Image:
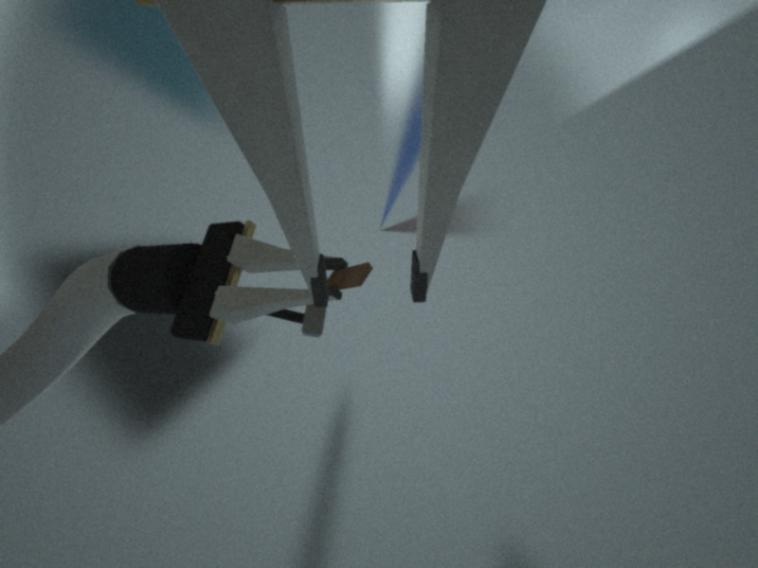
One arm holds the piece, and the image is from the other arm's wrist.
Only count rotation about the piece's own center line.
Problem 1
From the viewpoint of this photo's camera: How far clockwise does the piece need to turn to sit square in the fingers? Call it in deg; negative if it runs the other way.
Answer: -26

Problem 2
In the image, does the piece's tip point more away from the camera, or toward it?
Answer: toward

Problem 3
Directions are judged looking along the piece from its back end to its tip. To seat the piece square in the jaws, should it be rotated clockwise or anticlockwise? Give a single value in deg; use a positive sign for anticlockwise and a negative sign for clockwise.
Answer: -26
